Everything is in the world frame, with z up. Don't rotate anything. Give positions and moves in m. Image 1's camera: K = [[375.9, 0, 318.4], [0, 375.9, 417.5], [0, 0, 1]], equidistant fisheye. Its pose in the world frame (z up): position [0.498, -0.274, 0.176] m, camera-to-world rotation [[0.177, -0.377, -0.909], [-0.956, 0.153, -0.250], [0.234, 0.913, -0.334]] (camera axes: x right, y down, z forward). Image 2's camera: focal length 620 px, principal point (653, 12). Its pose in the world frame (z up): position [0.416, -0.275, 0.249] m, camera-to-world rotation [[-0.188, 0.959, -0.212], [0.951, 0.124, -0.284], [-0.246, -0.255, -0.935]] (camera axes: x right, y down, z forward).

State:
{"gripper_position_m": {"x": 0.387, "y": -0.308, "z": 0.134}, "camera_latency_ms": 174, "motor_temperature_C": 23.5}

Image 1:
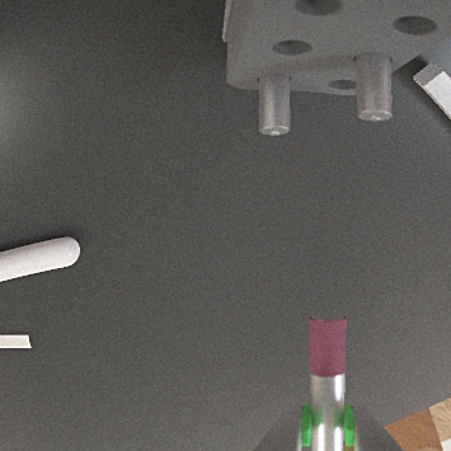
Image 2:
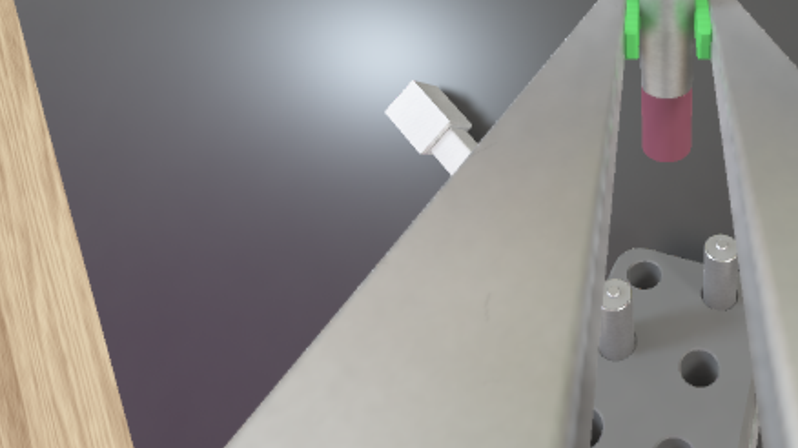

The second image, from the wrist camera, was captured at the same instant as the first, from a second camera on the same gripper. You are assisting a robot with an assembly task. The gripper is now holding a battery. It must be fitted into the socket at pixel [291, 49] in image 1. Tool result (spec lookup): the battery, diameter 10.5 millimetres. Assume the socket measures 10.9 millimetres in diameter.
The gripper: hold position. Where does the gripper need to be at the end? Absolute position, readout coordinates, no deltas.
{"x": 0.387, "y": -0.308, "z": 0.134}
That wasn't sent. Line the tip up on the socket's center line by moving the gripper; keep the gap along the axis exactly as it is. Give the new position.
{"x": 0.382, "y": -0.301, "z": 0.129}
